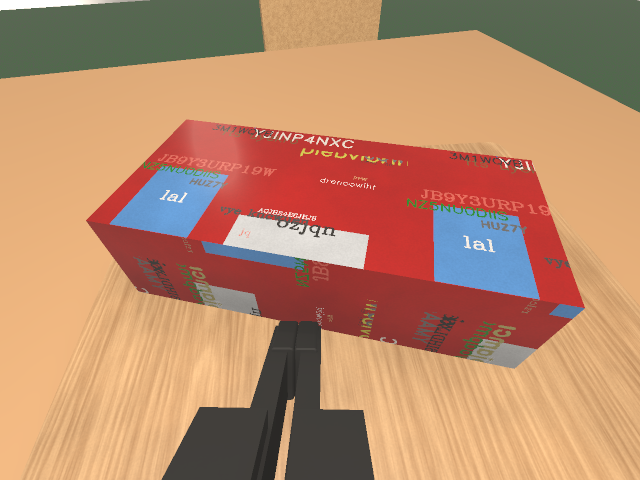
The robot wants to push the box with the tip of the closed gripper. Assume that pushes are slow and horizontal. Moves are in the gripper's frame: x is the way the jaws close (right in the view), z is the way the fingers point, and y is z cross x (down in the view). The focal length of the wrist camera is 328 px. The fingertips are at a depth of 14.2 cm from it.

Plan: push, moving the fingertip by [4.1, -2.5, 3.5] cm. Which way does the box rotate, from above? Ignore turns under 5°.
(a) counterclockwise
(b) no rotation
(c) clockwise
a
